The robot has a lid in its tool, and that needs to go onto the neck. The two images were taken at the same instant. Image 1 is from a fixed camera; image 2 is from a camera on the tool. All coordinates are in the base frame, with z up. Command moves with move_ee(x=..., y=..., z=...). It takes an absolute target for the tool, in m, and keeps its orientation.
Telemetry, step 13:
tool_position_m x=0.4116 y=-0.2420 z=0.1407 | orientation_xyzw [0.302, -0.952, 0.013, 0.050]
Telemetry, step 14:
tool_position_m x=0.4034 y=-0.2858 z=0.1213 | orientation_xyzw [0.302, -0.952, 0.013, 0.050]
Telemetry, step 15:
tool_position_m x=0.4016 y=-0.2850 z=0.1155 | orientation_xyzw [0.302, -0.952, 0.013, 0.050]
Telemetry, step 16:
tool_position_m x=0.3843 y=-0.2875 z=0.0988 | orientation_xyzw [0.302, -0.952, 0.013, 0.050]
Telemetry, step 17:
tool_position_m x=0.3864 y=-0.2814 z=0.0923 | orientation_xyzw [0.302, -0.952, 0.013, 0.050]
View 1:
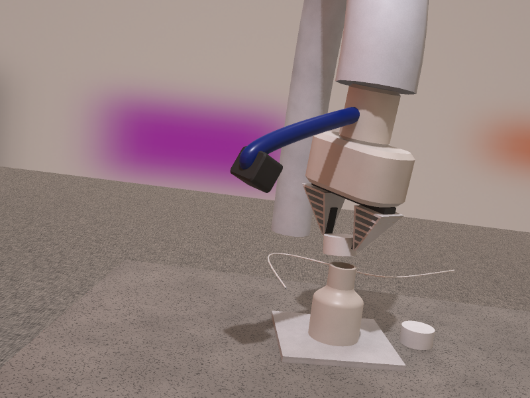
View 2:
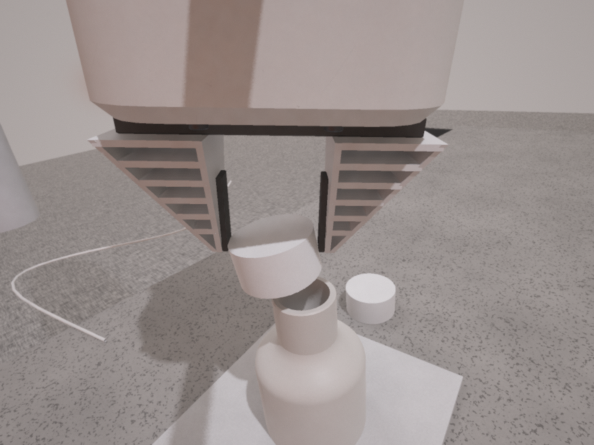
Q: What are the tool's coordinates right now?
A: x=0.3864 y=-0.2814 z=0.0923

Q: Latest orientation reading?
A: [0.302, -0.952, 0.013, 0.050]
